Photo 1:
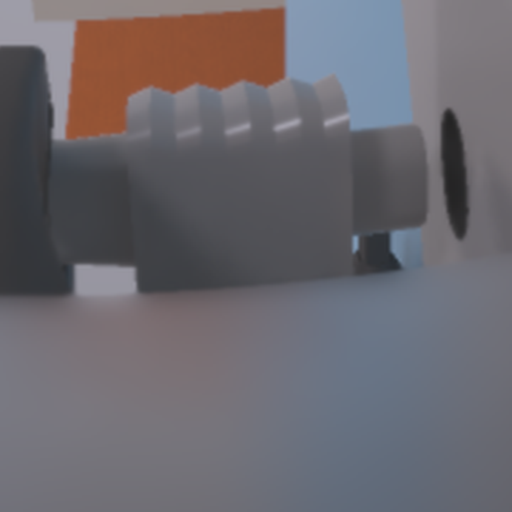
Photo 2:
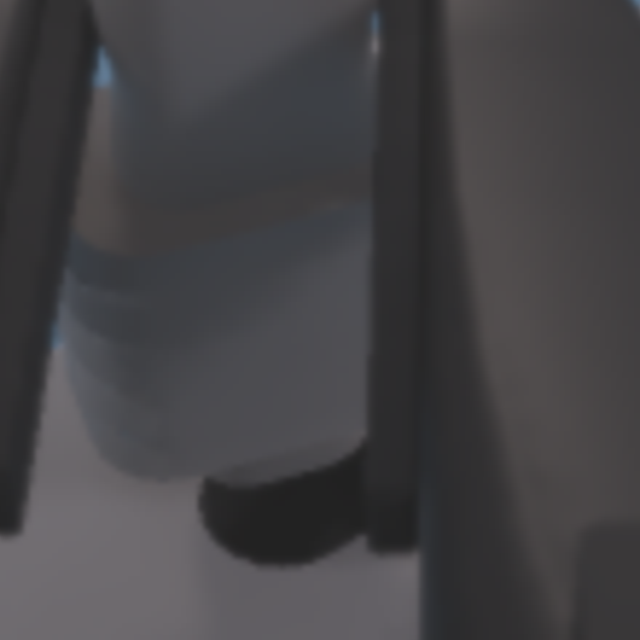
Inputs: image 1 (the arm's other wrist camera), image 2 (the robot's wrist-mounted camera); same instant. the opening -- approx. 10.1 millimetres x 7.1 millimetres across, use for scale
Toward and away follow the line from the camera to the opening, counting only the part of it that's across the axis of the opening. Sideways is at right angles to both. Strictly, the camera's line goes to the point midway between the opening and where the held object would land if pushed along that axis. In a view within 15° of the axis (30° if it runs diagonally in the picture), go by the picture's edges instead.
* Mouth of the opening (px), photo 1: [454, 174]
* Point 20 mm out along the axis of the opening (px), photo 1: [194, 201]

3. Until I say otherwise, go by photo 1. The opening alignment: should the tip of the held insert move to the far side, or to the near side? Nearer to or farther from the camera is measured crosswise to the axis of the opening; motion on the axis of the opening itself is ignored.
Near side

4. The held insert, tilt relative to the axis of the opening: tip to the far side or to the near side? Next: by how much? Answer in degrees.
Near side, 0.6°
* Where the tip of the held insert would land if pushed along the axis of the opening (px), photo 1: [446, 171]
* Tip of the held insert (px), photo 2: [275, 431]

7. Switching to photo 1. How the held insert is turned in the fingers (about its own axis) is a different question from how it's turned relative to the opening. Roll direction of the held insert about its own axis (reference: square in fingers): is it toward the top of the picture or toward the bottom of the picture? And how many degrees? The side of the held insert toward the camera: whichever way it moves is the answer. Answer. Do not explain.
Up, 22.2°

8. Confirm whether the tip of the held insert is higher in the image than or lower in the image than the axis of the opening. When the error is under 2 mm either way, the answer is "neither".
neither
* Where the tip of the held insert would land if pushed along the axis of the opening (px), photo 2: [277, 454]
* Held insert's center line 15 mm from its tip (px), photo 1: [229, 194]

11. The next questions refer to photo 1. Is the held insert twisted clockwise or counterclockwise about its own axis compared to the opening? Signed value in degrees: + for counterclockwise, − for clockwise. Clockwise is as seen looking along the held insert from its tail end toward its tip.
-18.1

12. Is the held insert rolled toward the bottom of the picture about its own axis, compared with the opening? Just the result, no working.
Yes
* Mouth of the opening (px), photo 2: [307, 486]
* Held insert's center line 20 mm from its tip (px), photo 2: [251, 175]
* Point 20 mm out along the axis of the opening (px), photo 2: [289, 244]
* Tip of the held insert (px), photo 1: [419, 175]
